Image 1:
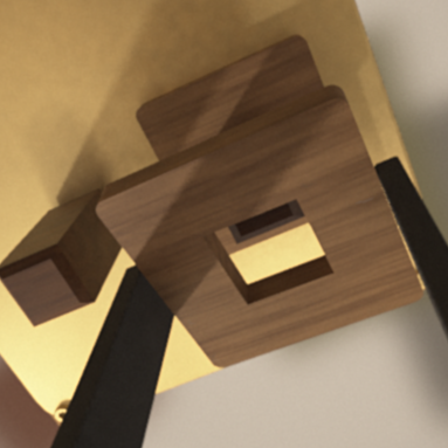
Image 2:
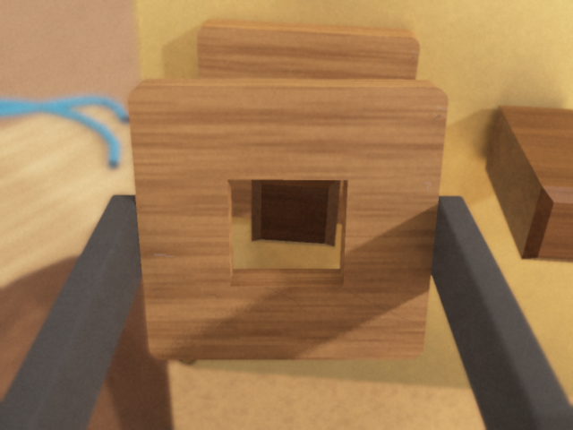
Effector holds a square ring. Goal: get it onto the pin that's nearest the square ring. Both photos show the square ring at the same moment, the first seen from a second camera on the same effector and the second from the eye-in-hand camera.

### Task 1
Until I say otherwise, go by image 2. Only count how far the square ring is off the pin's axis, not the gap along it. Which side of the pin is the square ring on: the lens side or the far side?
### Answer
the lens side

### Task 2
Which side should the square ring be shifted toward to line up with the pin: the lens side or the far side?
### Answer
the far side

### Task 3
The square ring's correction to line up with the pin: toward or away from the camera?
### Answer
Away

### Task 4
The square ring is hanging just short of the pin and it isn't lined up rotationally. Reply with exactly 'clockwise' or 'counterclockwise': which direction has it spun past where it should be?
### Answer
counterclockwise

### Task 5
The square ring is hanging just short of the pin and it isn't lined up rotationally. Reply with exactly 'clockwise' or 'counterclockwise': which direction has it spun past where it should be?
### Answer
counterclockwise

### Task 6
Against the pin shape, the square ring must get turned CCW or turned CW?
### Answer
CW

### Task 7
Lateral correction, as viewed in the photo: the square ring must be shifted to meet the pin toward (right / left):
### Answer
Right

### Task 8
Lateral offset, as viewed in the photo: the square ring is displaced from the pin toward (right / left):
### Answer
Left

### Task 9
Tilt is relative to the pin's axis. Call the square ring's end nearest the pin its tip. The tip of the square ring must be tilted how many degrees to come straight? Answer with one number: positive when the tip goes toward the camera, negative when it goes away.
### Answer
+11°

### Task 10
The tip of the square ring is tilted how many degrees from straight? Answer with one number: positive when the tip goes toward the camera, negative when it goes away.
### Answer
-11°

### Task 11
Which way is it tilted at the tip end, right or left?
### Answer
left

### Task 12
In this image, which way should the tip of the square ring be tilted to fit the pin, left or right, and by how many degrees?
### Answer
Right, 4 degrees
